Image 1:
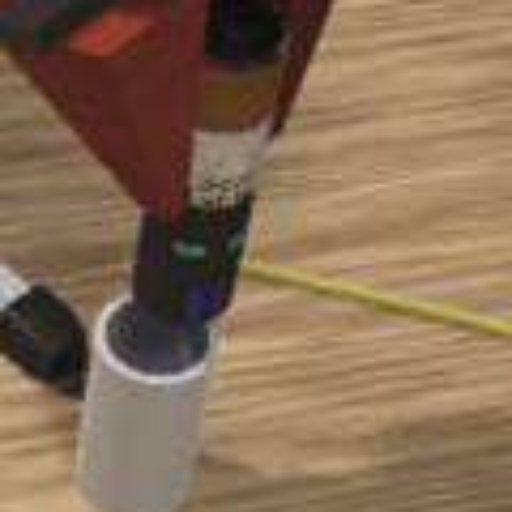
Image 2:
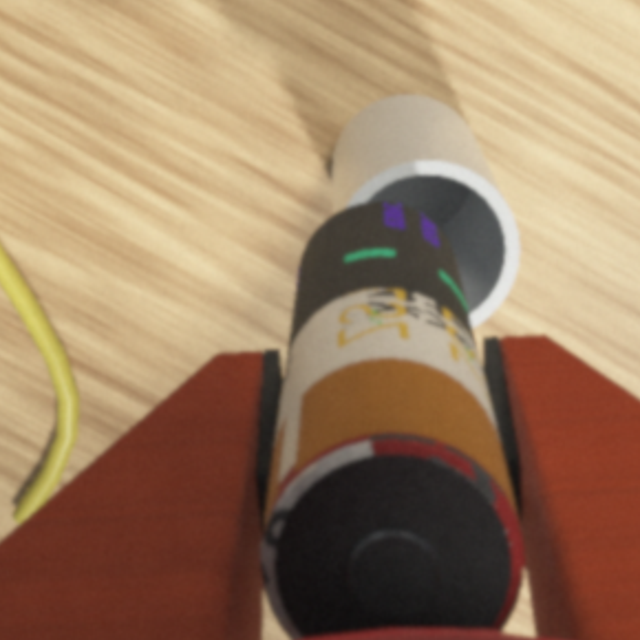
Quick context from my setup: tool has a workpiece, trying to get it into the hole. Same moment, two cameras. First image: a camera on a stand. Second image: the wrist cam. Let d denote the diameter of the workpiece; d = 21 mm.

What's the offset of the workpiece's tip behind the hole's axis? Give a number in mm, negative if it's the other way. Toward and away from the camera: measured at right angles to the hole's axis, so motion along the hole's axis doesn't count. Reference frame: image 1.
+6

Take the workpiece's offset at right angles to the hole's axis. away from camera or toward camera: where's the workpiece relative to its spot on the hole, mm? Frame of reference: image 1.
away from camera, 6 mm

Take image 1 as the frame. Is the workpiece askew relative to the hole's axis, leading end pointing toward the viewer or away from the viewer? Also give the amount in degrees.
Toward, 1°

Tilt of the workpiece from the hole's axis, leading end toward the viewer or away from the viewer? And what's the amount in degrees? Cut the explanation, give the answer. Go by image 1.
Toward, 1°
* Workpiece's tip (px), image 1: (181, 289)
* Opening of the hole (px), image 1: (156, 336)
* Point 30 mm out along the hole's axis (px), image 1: (174, 235)
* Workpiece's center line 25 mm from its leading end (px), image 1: (198, 202)
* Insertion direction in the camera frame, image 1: [-0.01, 0.62, 0.79]
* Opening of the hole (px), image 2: (426, 251)
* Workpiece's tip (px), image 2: (378, 278)
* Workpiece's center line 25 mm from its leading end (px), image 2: (381, 351)
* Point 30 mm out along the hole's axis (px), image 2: (445, 331)
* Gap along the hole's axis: 9 mm
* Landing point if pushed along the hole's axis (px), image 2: (375, 258)
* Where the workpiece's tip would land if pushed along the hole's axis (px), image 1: (176, 317)
